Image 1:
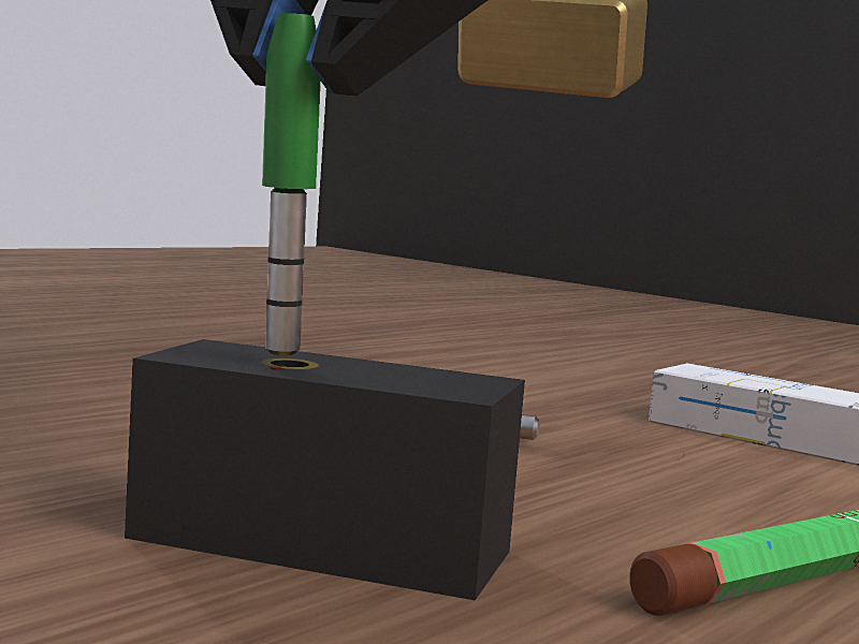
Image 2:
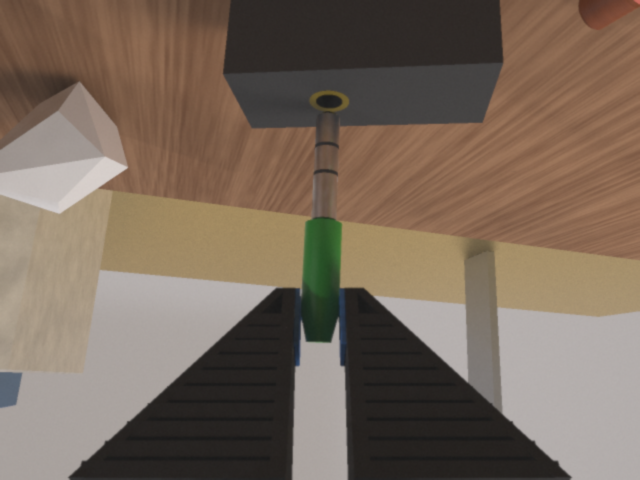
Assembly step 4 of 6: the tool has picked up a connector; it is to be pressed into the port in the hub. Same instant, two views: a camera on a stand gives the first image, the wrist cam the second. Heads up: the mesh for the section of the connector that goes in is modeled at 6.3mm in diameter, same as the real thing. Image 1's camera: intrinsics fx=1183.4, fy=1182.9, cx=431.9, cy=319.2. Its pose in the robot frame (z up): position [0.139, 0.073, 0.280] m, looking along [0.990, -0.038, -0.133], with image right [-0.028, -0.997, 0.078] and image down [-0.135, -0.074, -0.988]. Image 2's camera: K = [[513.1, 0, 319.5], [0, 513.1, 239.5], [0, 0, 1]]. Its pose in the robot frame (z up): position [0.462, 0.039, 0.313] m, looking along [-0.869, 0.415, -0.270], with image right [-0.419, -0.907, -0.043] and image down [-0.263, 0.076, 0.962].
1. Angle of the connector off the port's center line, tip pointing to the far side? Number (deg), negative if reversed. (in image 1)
2.2

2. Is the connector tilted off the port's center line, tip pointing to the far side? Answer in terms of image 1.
yes

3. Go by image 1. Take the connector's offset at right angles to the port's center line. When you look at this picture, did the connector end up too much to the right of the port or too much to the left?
left

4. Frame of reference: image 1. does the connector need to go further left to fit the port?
no

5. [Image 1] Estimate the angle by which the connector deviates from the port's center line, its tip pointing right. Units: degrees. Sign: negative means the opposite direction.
1.3

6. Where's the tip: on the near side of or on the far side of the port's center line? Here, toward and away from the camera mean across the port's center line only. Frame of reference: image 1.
near side

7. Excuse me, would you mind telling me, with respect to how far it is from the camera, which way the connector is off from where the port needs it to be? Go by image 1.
Too near the camera

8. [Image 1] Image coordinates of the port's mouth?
(290, 363)

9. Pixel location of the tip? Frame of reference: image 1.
(282, 353)

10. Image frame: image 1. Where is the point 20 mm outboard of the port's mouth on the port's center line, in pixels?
(296, 255)

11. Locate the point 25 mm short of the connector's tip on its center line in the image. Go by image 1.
(287, 215)

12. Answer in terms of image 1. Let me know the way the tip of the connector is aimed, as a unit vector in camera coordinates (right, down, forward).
[-0.06, 0.98, 0.17]

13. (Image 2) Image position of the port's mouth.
(329, 101)

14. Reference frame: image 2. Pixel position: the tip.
(328, 115)

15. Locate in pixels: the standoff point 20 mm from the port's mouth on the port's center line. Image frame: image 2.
(326, 172)

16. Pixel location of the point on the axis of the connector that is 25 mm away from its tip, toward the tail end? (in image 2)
(324, 204)

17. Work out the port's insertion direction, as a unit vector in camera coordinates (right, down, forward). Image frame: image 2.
[0.04, -0.96, 0.27]

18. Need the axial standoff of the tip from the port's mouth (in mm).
2.3

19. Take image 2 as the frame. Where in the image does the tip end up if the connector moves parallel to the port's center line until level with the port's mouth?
(328, 107)

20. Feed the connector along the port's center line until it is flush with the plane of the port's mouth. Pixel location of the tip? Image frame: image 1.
(281, 365)

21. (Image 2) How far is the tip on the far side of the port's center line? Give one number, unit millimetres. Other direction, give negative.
2.9

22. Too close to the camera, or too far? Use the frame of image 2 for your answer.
Too far.
